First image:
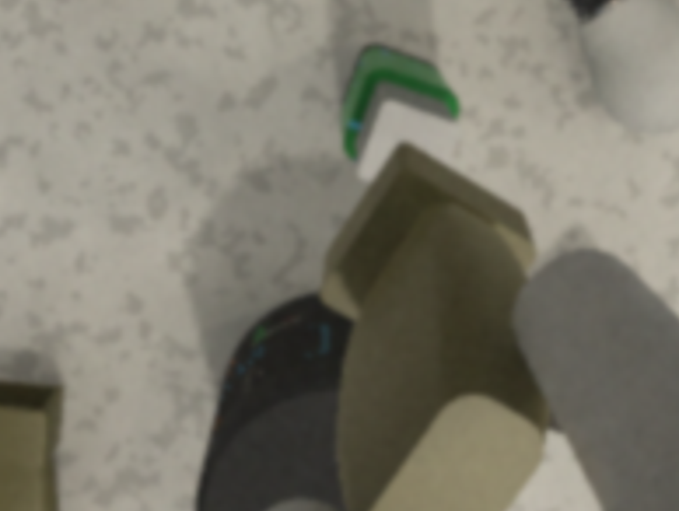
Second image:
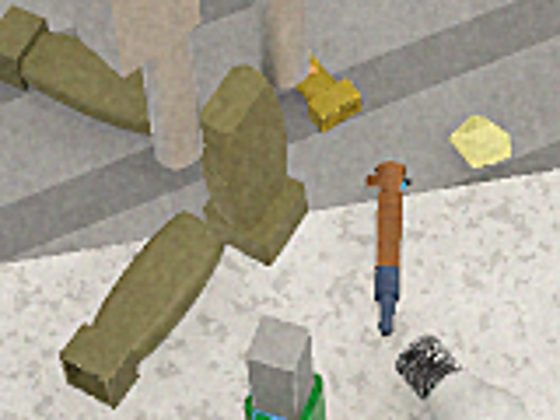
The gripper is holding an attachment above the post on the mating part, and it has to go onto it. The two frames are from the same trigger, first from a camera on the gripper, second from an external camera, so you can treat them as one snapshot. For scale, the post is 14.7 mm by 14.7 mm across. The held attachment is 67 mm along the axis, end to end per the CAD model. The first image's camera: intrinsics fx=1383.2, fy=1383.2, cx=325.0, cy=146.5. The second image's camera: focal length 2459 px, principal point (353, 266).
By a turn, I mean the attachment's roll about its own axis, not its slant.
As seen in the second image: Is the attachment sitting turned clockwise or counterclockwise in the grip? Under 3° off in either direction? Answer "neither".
counterclockwise

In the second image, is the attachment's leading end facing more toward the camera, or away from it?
away

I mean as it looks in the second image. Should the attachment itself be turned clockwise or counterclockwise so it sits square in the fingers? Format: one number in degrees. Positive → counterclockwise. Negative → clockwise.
-16

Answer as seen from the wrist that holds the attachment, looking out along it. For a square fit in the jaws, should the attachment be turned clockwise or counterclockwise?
clockwise

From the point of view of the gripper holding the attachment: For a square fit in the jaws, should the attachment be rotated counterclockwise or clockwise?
clockwise
